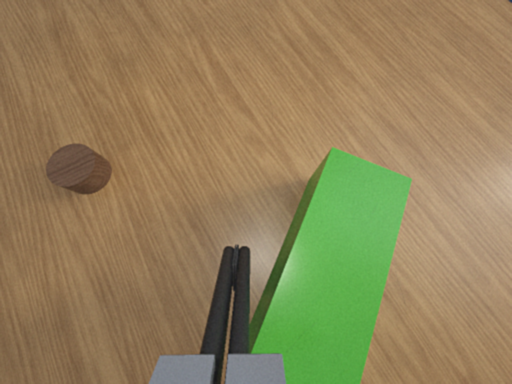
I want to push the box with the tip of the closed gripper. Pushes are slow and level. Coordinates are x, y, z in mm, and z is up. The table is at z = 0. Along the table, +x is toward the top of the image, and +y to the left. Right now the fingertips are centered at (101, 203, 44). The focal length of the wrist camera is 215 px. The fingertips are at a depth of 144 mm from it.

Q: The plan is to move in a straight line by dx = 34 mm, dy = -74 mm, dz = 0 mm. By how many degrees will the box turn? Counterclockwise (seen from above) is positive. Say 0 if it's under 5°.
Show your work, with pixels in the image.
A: The push goes from (237, 256) to (341, 207).
In the image, it goes mostly right.
The center of mass is at (321, 263). Projected to the push's height, it's at (327, 264).
The push's line passes above the center of mass.
Pushing right, above the center of mass, turns it clockwise.
Answer: -12

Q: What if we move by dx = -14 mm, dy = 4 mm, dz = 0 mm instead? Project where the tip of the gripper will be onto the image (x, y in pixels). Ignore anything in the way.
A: (230, 279)

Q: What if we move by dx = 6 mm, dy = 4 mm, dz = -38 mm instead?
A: (235, 249)

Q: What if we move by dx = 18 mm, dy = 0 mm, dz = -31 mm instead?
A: (240, 234)

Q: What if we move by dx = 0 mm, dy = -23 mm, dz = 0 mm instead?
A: (271, 256)

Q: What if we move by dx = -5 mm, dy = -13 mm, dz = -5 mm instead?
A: (255, 263)

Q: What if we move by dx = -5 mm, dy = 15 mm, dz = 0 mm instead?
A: (214, 263)

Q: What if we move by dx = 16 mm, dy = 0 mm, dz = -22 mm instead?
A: (239, 235)
